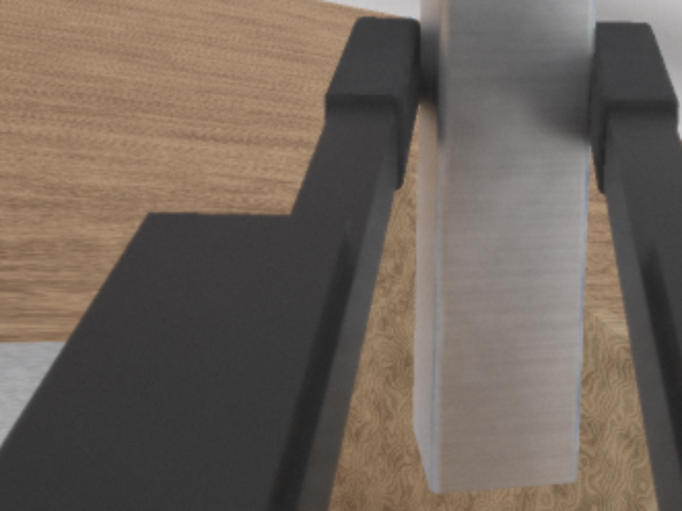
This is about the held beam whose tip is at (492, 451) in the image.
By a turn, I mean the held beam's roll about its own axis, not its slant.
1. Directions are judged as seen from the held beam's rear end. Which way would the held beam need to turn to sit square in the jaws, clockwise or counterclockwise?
Clockwise
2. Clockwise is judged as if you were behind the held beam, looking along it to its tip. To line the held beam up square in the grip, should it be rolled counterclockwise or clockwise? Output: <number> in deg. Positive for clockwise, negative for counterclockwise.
12
